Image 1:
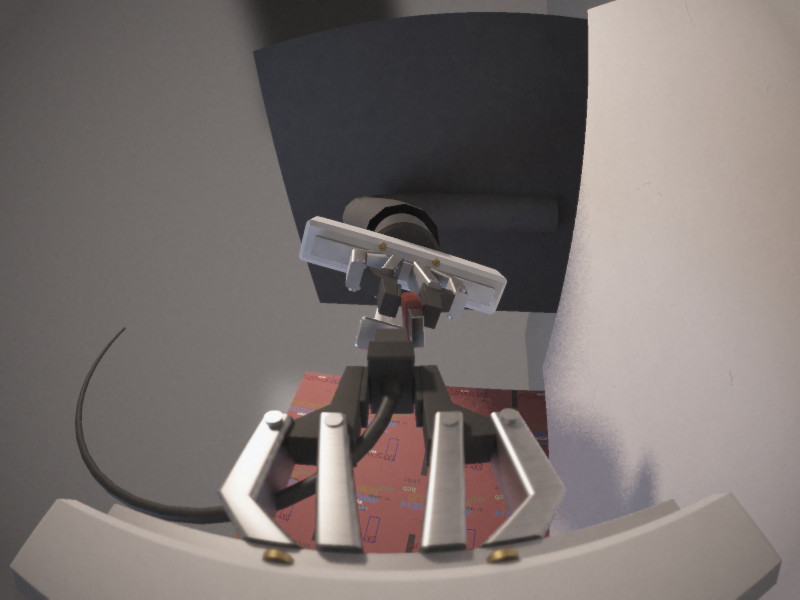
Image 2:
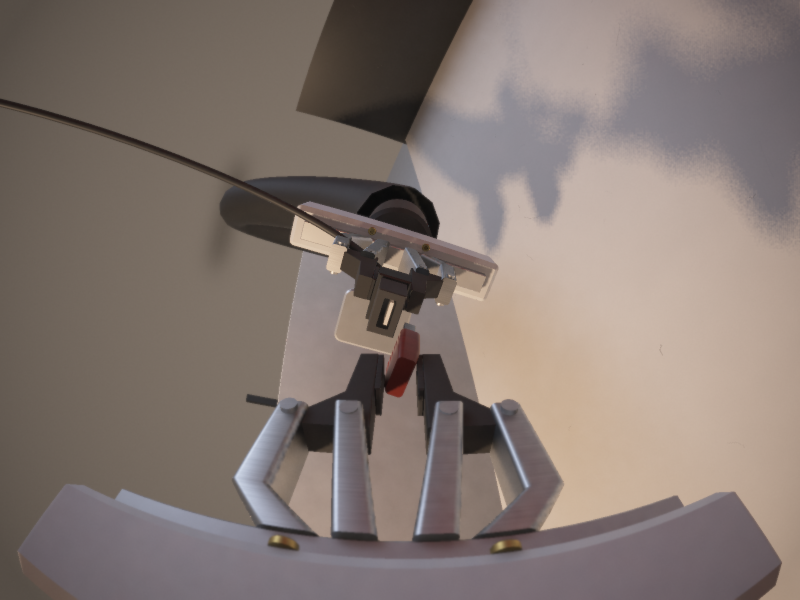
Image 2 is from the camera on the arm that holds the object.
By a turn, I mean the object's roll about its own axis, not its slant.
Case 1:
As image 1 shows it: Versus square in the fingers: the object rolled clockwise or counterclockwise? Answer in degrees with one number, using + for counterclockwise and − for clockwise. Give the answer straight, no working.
+19.9

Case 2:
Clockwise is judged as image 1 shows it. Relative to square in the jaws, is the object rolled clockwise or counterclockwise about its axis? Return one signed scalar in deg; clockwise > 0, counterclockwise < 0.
-19.9

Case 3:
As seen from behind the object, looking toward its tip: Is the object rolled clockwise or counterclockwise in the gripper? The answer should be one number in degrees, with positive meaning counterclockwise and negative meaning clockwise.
-19.9

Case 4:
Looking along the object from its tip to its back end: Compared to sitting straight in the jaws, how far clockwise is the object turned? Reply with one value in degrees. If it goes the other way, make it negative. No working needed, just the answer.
-19.9

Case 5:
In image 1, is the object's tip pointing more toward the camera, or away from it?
toward
